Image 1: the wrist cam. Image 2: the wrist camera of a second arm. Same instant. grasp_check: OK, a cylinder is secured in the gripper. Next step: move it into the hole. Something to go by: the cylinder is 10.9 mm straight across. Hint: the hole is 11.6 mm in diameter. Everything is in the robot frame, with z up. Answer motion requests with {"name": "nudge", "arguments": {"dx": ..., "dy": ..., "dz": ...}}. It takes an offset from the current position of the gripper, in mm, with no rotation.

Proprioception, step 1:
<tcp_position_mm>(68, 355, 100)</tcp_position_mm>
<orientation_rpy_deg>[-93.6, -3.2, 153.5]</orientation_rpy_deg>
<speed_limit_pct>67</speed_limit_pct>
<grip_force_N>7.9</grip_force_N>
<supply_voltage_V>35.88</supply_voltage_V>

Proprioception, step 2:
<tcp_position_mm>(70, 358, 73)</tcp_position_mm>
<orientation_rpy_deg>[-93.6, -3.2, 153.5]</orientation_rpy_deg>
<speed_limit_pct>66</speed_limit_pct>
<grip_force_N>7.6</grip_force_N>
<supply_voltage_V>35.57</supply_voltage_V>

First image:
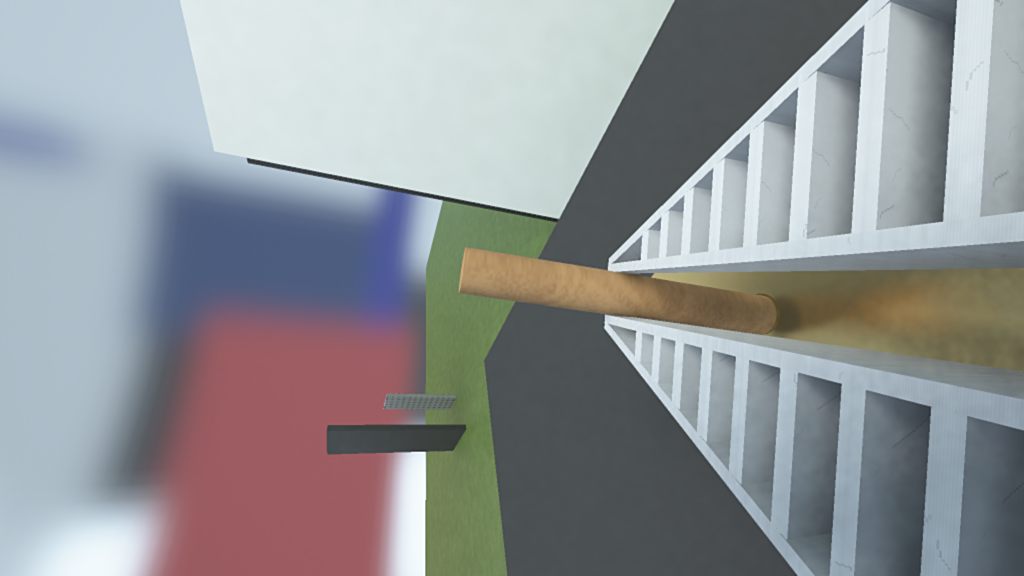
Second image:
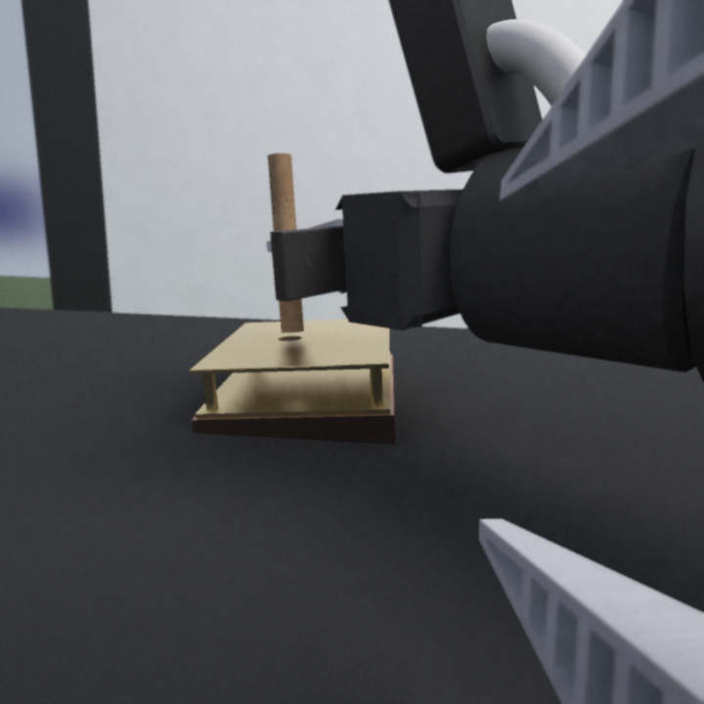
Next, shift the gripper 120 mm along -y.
{"name": "nudge", "arguments": {"dx": 0, "dy": -120, "dz": 0}}
